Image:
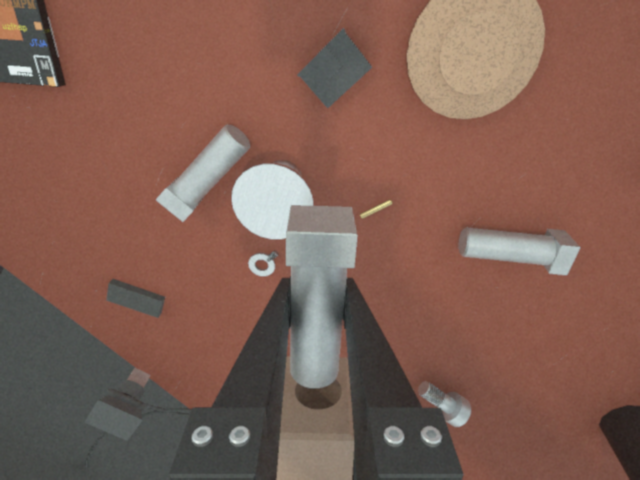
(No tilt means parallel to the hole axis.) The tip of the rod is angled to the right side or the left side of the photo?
It is angled to the left side.
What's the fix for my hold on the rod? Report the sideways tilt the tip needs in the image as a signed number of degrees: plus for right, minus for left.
2°
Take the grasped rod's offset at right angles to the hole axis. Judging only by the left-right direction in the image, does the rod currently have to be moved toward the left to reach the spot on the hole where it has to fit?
No
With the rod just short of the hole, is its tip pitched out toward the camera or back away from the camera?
Back away from the camera
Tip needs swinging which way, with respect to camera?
Toward the camera.
